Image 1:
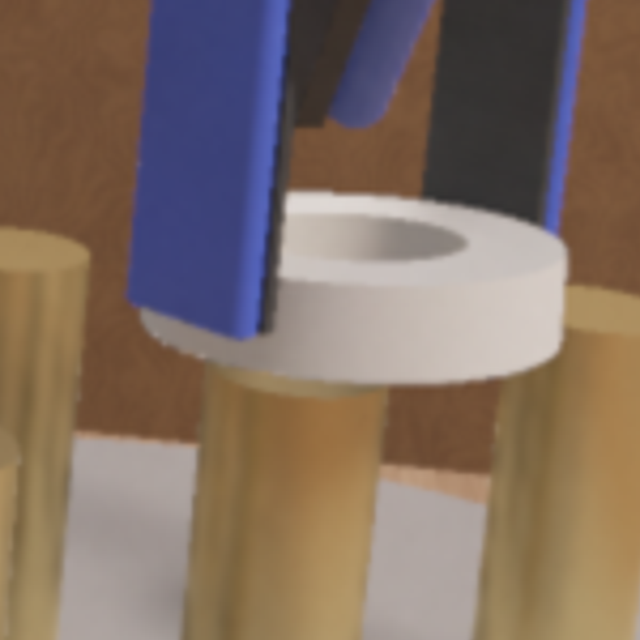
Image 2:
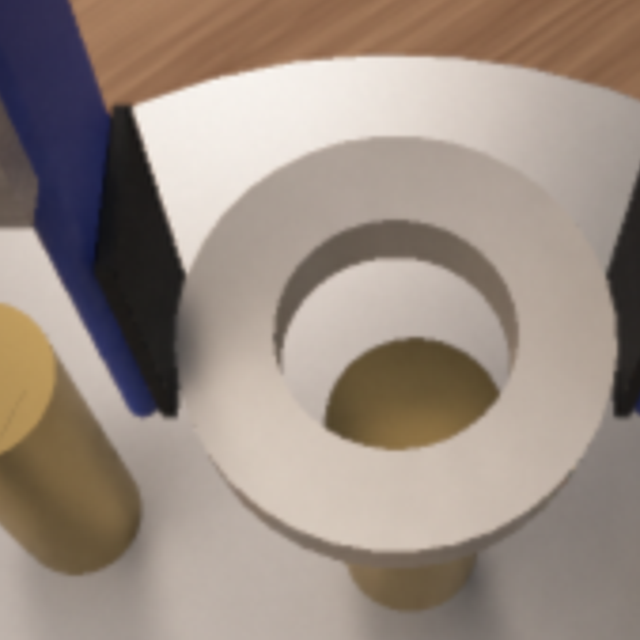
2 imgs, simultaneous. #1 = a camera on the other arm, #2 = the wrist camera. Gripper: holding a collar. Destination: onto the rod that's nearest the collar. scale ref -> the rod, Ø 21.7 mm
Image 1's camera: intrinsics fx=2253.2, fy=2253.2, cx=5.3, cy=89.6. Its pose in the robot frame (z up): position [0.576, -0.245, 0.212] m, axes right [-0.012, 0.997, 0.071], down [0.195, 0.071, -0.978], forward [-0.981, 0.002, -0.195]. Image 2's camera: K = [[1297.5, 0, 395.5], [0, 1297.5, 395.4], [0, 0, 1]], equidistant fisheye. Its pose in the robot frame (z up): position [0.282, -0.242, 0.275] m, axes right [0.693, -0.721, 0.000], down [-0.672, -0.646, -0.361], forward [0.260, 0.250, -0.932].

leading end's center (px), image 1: (347, 326)
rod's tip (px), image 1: (297, 367)
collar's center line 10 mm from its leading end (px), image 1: (351, 242)
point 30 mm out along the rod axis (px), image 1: (322, 118)
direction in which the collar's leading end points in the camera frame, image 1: [-0.02, 0.99, 0.15]
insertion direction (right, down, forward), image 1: [-0.07, 0.98, 0.20]
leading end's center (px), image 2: (395, 363)
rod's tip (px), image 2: (415, 421)
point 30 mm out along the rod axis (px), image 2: (419, 315)
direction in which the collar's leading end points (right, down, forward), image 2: [0.00, 0.30, 0.95]
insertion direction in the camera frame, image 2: [0.00, 0.36, 0.93]
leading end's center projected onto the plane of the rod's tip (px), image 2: (395, 382)
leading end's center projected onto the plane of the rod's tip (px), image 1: (342, 375)
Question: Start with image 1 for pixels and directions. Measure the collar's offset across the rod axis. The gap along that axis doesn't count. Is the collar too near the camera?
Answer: Yes
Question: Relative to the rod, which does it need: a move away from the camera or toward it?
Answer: away
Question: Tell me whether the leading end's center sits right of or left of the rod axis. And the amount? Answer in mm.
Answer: 5.3 mm right
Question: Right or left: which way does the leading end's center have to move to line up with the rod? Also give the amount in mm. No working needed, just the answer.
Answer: 5.3 mm left
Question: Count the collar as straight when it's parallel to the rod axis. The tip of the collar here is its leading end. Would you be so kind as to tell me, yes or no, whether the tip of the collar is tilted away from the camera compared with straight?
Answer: No
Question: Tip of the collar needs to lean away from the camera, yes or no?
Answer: Yes
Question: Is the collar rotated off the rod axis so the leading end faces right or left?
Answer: right
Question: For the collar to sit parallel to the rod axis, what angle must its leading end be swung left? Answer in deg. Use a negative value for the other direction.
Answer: 3
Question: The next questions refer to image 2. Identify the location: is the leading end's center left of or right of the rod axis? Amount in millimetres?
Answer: 2.4 mm left
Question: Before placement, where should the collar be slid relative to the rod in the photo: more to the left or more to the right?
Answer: It should be slid more to the right.
